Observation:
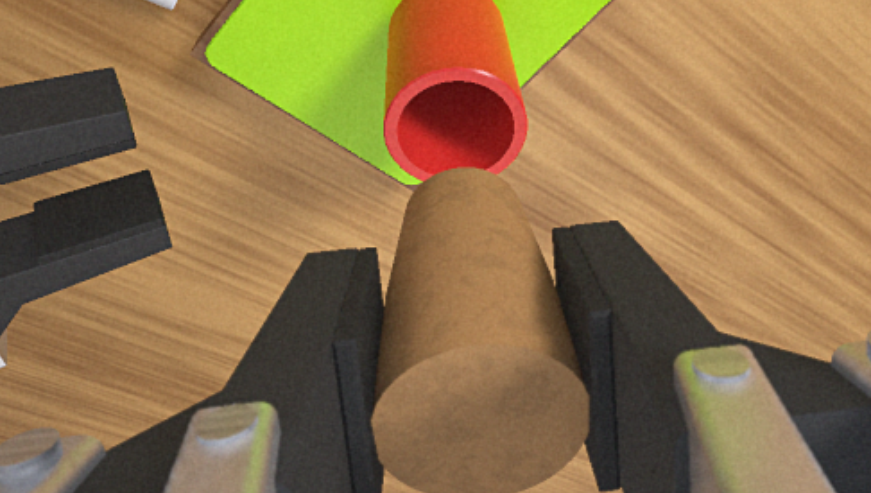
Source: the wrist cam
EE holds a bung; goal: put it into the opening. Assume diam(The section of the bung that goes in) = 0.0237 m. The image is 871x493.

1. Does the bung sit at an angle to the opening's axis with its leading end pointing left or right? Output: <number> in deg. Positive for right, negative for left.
0
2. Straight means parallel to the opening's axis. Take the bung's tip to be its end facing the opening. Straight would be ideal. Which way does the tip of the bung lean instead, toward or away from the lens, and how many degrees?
Away from the lens, 6°
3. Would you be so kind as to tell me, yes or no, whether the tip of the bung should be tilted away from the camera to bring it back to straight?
No
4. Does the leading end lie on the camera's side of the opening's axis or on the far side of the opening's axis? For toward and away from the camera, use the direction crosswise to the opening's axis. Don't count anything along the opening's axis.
camera's side
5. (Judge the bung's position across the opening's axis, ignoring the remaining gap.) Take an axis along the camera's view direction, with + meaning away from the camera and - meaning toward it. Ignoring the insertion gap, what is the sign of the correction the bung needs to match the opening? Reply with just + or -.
+
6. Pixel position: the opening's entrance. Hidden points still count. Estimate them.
(456, 131)
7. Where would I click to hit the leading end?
(463, 217)
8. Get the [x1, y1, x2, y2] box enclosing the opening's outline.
[397, 80, 514, 177]
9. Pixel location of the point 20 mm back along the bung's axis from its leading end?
(471, 300)
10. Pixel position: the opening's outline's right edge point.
(514, 125)
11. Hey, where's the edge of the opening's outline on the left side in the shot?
(397, 137)
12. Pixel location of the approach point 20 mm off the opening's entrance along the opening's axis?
(462, 193)
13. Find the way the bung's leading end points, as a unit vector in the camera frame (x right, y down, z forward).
[-0.10, -0.45, 0.89]
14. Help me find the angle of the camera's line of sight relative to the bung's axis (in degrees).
35 degrees
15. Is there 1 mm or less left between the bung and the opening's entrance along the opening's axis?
no
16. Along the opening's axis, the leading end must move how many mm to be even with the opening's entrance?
32.3 mm
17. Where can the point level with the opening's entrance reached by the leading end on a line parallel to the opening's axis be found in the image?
(453, 111)
